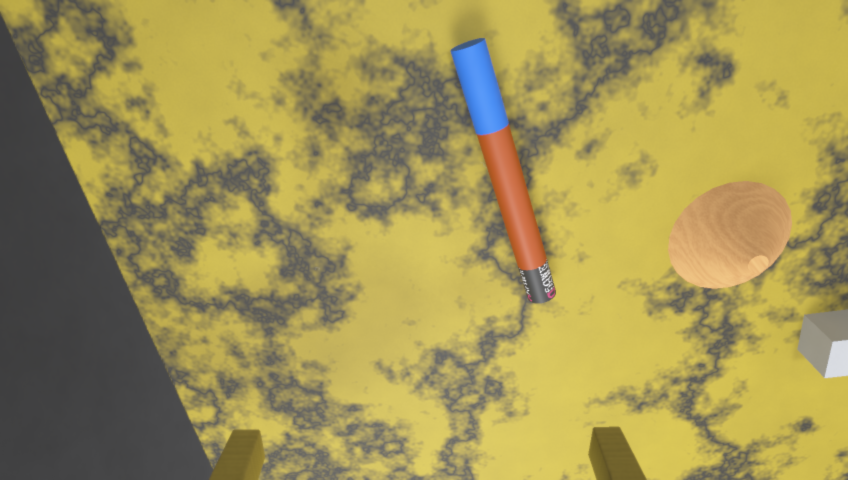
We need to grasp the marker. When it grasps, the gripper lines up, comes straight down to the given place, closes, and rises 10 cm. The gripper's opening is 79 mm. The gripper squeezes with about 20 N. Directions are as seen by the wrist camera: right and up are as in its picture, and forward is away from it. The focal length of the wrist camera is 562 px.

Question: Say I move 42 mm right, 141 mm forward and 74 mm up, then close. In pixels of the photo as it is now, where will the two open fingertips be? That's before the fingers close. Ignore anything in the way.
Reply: (429, 190) and (590, 189)

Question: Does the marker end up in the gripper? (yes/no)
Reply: no
